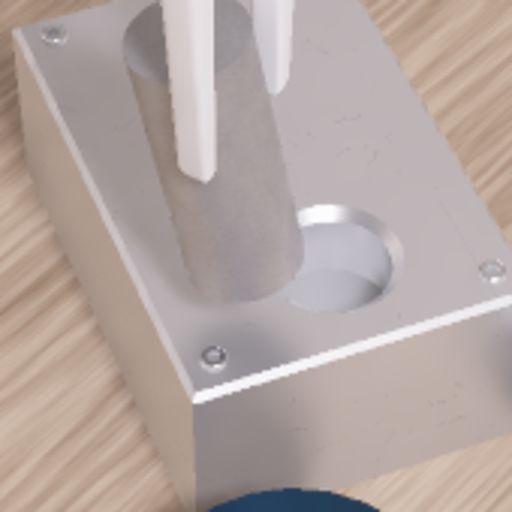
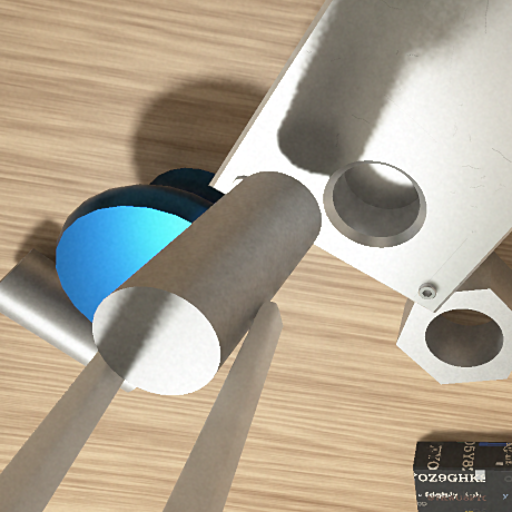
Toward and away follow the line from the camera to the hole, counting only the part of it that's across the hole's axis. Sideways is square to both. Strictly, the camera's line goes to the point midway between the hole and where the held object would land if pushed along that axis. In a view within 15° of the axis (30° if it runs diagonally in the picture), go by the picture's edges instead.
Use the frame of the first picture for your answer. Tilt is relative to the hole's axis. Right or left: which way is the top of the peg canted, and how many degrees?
Left, 10 degrees
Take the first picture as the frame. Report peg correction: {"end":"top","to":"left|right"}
{"end":"top","to":"right"}
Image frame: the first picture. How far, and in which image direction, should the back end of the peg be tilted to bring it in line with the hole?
10° to the right
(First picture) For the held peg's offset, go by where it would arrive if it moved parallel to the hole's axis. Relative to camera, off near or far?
Near
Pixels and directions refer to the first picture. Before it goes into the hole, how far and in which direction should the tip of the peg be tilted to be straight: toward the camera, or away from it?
2° away from the camera
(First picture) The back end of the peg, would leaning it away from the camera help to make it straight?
No
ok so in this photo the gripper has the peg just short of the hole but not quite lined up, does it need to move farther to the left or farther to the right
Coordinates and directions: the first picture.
farther to the right
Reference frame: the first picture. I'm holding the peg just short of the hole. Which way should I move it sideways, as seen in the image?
Right.
